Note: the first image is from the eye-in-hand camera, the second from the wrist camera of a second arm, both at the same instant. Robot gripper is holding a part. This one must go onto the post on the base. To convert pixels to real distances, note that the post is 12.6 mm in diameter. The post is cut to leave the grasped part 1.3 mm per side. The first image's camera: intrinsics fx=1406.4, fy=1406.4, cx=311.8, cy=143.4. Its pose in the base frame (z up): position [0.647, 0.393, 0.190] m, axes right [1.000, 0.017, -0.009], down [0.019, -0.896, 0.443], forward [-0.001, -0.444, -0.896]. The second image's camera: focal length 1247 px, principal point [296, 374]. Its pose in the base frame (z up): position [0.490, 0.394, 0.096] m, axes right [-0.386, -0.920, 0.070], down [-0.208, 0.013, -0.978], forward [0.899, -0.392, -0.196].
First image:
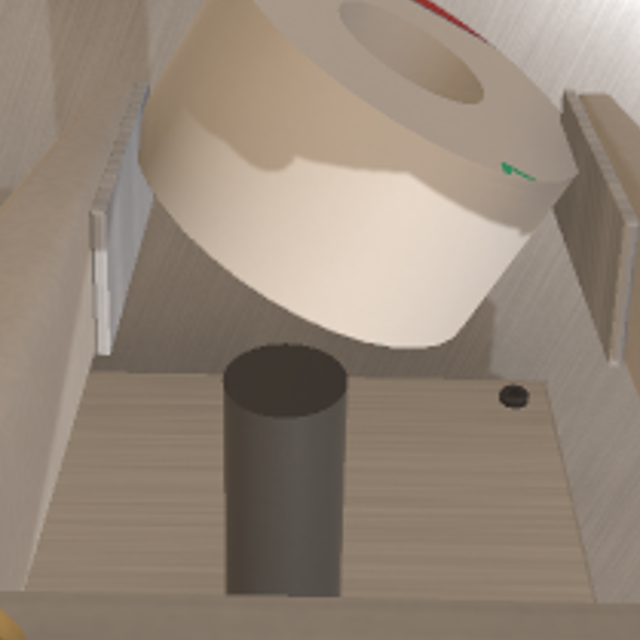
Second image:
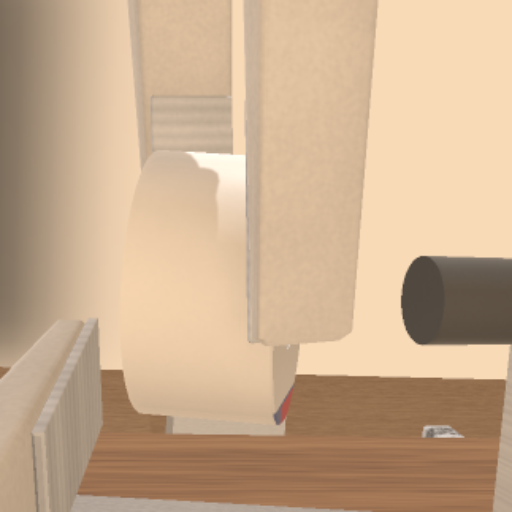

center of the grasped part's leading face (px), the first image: [303, 214]
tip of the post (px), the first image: [285, 379]
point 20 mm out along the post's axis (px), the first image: [287, 205]
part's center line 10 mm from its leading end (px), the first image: [358, 131]
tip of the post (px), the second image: [422, 300]
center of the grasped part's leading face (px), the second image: [291, 293]
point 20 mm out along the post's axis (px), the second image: [291, 298]
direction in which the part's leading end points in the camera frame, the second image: [0.99, 0.08, -0.10]
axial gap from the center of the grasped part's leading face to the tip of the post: 19 mm
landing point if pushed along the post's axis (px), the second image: [417, 295]
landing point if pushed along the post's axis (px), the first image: [301, 382]

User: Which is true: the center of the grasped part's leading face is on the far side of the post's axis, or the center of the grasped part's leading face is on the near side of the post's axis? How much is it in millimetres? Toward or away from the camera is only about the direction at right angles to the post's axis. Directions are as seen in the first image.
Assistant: 1 mm to the near side

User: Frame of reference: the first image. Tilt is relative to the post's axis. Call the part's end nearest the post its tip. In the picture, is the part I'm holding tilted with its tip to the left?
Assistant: Yes

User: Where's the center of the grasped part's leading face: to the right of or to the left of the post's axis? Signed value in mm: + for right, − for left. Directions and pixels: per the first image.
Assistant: 2

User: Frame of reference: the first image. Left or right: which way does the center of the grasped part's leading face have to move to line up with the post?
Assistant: left
